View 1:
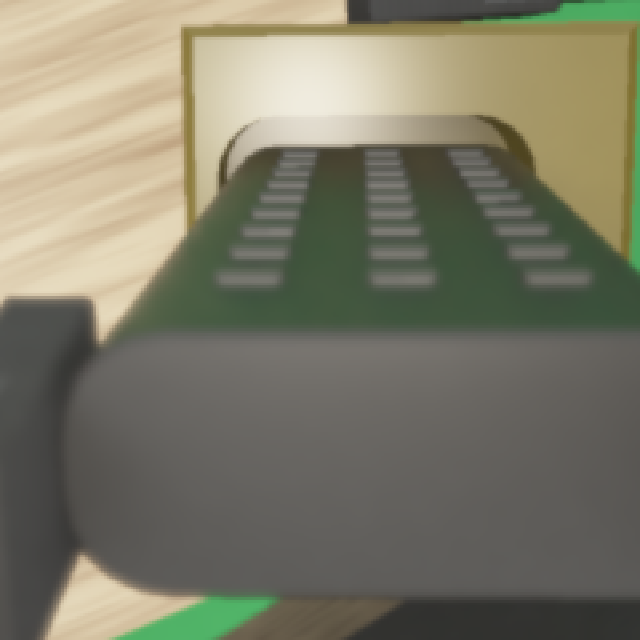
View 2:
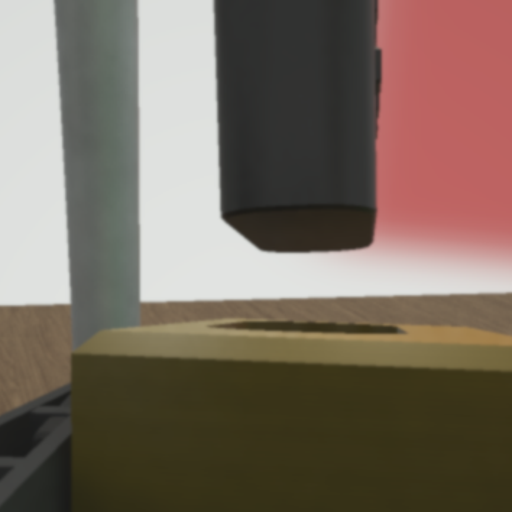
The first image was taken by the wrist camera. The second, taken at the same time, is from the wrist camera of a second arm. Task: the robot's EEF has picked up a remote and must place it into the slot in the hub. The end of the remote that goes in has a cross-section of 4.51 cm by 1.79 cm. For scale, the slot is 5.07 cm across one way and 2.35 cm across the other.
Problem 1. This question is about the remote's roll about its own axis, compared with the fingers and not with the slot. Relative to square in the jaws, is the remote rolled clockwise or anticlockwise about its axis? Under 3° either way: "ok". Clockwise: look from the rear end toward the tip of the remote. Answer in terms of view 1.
ok
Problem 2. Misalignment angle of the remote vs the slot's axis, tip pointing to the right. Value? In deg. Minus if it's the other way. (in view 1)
2
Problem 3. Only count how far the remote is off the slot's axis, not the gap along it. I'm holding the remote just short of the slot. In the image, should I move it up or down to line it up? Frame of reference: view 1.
up
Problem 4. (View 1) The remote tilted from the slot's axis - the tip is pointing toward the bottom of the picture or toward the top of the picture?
Up
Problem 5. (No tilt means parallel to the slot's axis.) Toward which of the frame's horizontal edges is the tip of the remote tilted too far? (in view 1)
Toward the top edge
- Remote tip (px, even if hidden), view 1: [380, 204]
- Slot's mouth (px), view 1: [376, 190]
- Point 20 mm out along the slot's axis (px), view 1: [382, 198]
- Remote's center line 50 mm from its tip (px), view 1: [385, 259]
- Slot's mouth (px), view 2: [314, 326]
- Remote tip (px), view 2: [307, 235]
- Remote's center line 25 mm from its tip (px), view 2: [303, 40]
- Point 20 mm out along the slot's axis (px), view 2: [320, 174]
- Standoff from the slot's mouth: 12.0 mm
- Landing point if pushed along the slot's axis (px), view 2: [304, 325]
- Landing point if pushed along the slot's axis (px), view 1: [376, 199]
